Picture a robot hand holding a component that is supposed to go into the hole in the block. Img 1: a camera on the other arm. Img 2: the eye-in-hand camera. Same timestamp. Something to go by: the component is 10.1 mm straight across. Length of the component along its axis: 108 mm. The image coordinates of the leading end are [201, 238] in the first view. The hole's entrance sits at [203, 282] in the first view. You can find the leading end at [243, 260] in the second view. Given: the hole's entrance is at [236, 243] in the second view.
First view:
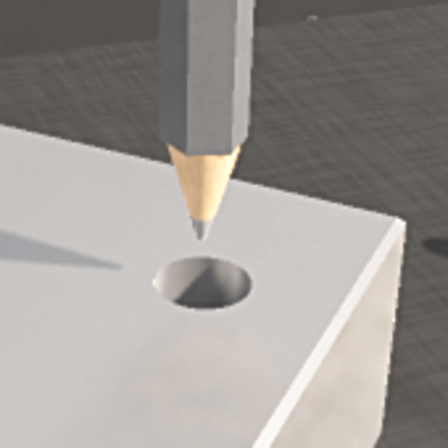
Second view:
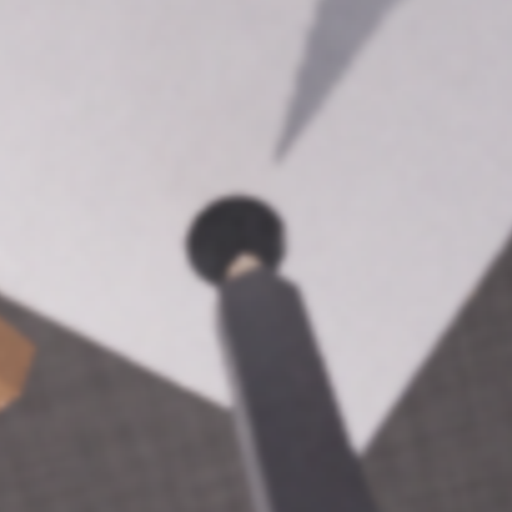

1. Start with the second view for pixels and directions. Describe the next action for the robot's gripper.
It's lined up and straight, so push it straight in.
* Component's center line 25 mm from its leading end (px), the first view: [206, 40]
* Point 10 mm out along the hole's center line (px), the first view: [205, 210]
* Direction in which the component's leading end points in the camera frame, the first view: [-0.08, 0.80, 0.60]
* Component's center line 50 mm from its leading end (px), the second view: [302, 466]
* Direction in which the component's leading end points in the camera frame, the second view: [0.01, -0.40, 0.91]
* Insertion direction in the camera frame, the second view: [0.01, -0.40, 0.91]
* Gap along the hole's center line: 6.2 mm
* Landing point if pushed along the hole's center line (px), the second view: [237, 240]
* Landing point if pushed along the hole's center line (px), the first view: [200, 282]
